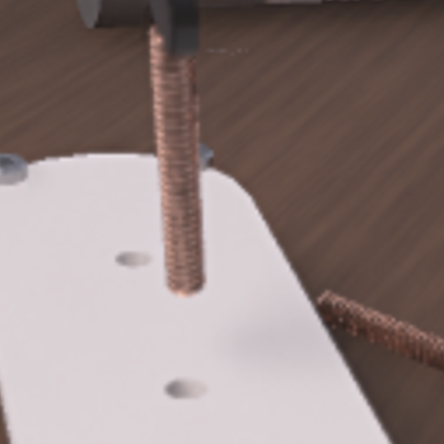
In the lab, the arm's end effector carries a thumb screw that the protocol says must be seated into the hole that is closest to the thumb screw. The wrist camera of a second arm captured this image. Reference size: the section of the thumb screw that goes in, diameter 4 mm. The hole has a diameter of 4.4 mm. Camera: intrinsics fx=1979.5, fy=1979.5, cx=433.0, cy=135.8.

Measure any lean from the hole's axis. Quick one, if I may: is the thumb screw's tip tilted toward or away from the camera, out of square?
Away
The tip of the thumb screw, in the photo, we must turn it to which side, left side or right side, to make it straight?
left
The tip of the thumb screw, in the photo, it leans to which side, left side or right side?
right
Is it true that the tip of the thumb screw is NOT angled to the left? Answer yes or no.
yes
